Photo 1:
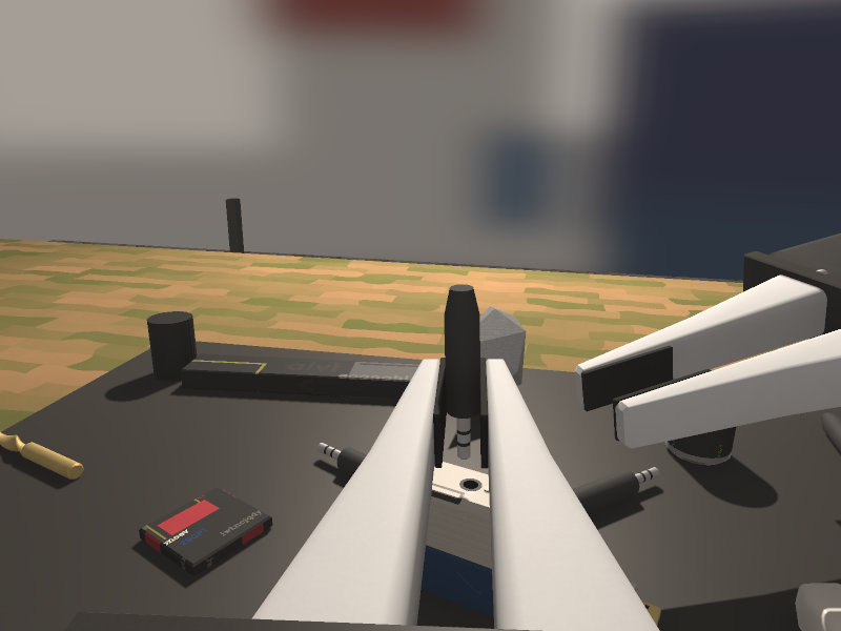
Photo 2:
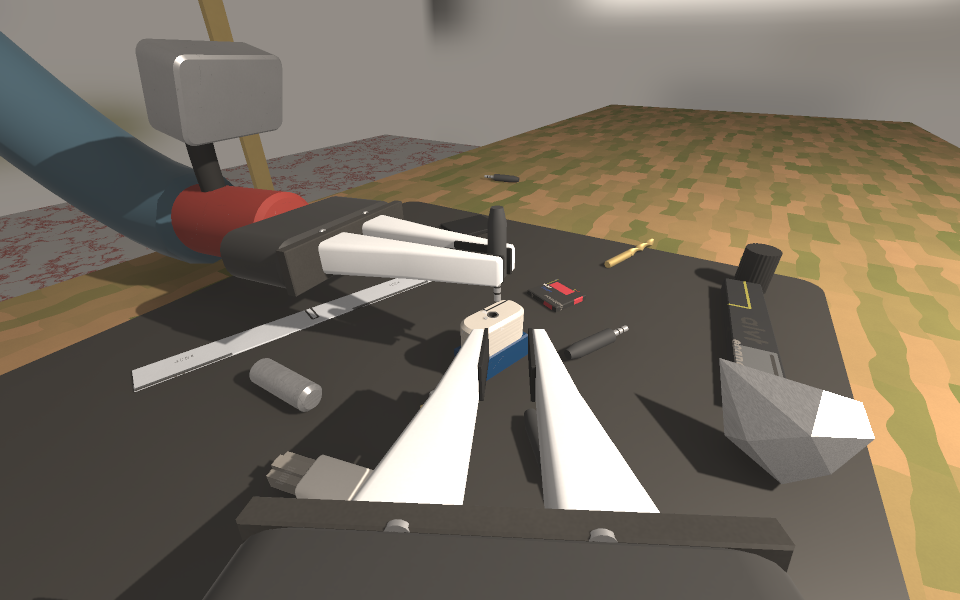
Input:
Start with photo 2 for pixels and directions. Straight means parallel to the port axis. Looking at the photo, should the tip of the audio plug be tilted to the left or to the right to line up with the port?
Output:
To the left.

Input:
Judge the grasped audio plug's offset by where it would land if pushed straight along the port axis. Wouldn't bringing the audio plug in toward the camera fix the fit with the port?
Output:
Yes

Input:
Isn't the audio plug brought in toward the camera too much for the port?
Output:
No

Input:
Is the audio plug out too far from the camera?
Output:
Yes

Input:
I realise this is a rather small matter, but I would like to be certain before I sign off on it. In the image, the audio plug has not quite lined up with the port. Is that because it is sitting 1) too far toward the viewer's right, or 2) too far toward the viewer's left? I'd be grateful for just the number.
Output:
1

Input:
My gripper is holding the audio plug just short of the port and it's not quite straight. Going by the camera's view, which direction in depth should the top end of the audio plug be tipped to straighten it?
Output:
Toward the camera
